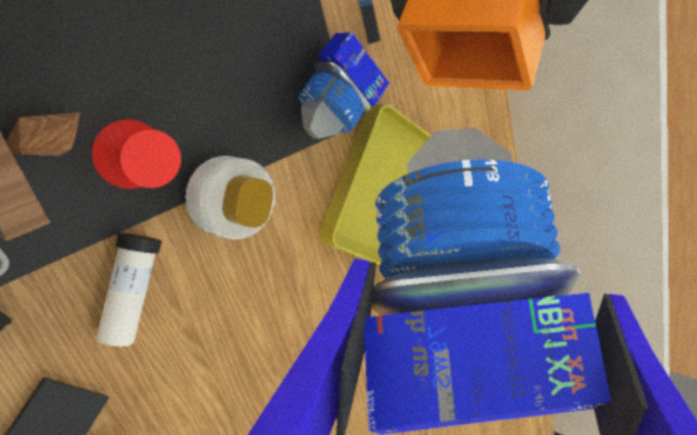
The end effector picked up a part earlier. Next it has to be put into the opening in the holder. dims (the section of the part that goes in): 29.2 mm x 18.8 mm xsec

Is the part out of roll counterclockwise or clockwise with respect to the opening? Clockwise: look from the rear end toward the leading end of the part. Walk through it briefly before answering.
Across its leading end, its midline runs from [435, 137] to [474, 134]
Matched to the opening, that would run from [436, 140] to [474, 131]
So it's rolled about 15° clockwise
=> Clockwise

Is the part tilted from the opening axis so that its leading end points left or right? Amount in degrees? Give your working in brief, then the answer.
Leading end at [455, 135]
50 mm back along its center line: [474, 296]
If it were straight, that would be at [406, 290]
The difference has a component of 66.4 px right
At about 3.73 px/mm, that's 66.4 / 3.73 = 17.8 mm
Its rear end leans asin(17.8 / 50) = 21° that way, so its leading end points left
=> Left, 21°

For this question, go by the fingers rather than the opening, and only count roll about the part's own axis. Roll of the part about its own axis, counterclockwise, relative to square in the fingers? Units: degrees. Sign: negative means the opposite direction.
7

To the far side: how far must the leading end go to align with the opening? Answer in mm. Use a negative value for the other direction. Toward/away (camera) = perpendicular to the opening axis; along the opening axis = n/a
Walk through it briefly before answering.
Leading end at [455, 135], opening at [466, 58]
Gap along the axis ≈ 31.6 mm
Pushed straight in, it lands at [480, 54]
Its miss has a component of 9.0 px to the near side
Scale that way ≈ 1.97 px/mm
Offset = 9.0 / 1.97 = 4.6 mm
=> 4.6

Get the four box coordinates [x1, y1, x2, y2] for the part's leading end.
[435, 127, 474, 144]

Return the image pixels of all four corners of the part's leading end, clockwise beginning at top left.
[435, 131], [474, 127], [474, 140], [436, 144]

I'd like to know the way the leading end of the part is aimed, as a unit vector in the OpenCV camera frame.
[-0.12, -0.92, 0.38]

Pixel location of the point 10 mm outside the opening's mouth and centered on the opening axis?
[458, 83]

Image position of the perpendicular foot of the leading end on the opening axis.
[439, 138]

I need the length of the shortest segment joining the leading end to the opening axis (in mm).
6.2 mm
